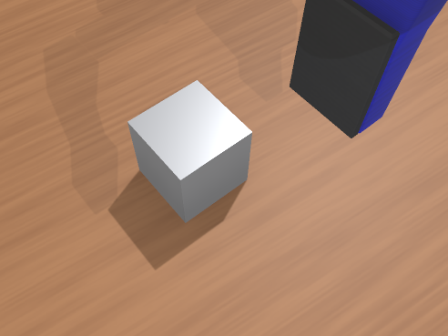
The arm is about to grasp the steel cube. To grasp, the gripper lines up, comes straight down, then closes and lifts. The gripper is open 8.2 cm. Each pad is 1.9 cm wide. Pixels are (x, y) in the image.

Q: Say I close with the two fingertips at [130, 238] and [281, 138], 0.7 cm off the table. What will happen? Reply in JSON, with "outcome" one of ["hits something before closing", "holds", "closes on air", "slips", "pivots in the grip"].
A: {"outcome": "holds"}
